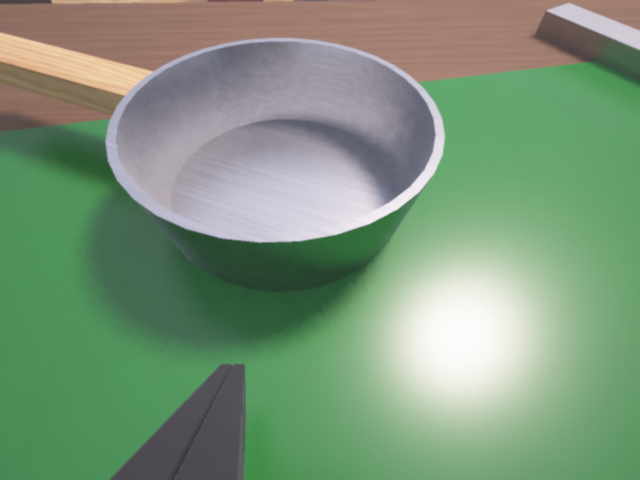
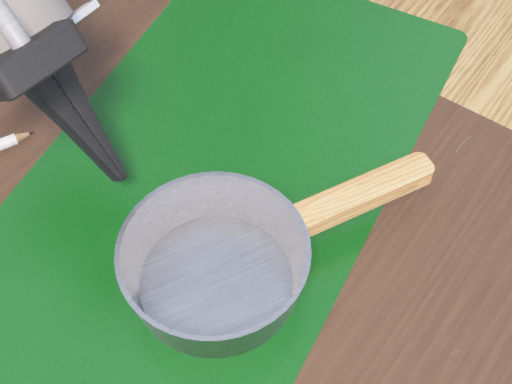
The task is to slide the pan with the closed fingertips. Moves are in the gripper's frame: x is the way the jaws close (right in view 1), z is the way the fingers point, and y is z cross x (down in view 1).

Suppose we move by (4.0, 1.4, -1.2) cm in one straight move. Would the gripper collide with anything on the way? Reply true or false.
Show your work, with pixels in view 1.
Path of the gripper's tip: (234, 390) to (384, 465)
Height above the table: 2.5 cm to 2.5 cm
Nothing is in the way.
Answer: false
